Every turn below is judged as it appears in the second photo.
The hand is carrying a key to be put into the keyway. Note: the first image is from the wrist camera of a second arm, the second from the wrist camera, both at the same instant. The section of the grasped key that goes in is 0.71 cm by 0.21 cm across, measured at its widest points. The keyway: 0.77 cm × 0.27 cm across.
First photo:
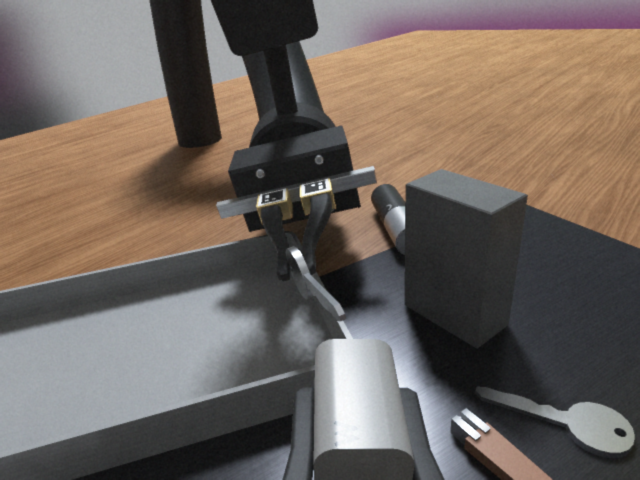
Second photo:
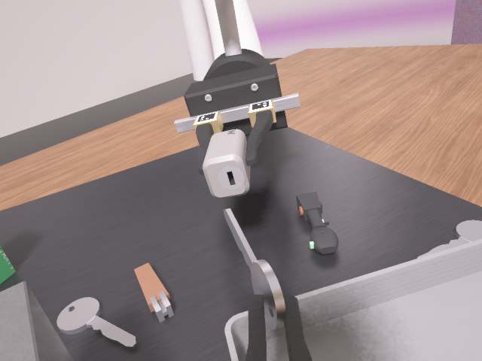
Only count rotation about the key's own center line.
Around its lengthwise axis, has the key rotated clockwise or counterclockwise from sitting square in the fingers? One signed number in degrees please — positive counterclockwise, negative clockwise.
-1
